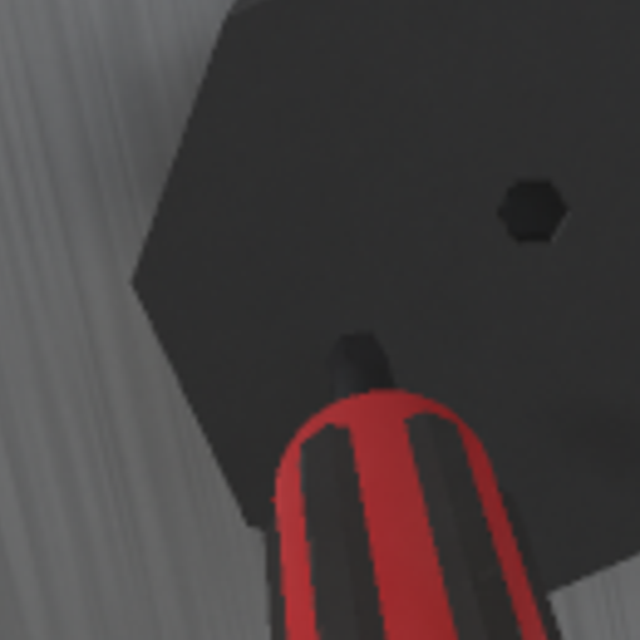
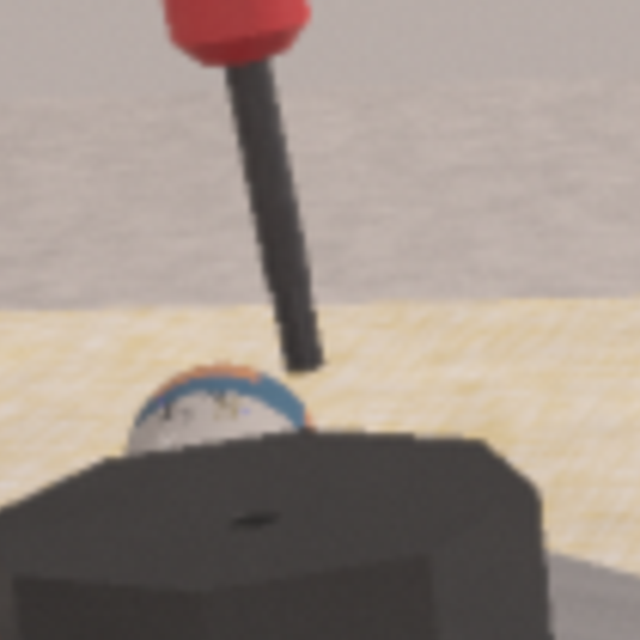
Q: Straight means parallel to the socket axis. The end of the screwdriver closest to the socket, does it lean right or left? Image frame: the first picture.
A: It leans left.

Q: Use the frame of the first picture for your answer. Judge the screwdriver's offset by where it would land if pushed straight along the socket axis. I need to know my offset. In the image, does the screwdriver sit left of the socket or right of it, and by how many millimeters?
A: Left of it, 16 mm

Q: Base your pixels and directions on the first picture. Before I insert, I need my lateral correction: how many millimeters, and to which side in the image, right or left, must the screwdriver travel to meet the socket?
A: 16 mm, right

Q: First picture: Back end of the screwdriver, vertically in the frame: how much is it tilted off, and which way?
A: 5°, down

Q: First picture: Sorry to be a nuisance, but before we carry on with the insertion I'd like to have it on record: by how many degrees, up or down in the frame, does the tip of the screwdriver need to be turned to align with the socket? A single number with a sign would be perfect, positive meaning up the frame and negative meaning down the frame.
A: -5°

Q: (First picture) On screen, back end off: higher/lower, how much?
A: Lower, 5°

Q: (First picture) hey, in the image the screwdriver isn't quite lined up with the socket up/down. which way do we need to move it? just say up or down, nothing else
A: up
